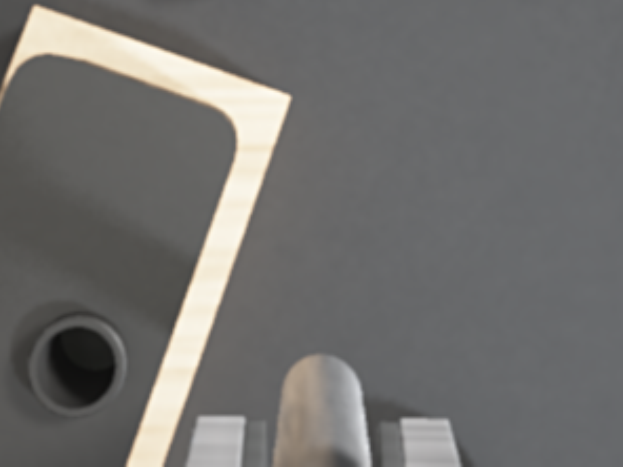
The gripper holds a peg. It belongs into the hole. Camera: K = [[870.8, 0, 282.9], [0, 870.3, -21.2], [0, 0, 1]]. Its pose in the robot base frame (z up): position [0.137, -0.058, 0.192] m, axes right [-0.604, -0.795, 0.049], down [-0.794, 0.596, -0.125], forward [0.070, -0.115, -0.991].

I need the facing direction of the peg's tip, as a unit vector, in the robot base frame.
[-0.06, -0.07, -1.00]

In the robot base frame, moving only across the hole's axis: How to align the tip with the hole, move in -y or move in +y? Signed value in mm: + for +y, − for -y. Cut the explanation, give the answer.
29

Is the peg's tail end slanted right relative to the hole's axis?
No

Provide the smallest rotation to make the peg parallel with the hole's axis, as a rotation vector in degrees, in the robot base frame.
[4, -3, 0]

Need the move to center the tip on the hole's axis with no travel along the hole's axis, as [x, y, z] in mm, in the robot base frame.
[24.7, 28.9, 0.0]

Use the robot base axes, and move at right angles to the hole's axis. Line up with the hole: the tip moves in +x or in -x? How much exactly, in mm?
25 mm +x

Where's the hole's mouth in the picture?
[76, 367]

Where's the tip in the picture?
[321, 395]

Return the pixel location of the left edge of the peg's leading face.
[282, 389]

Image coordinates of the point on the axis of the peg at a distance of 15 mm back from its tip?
[321, 434]

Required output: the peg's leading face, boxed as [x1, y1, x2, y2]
[282, 354, 360, 437]

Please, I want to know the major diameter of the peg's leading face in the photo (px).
83

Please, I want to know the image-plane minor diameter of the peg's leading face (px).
78

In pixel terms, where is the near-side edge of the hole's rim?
[83, 326]

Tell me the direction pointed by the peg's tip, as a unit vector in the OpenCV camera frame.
[0.04, 0.13, 0.99]

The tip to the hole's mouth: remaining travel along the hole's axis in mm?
8 mm

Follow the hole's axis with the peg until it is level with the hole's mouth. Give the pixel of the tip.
[316, 377]

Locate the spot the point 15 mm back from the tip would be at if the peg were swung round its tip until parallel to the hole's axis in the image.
[331, 434]
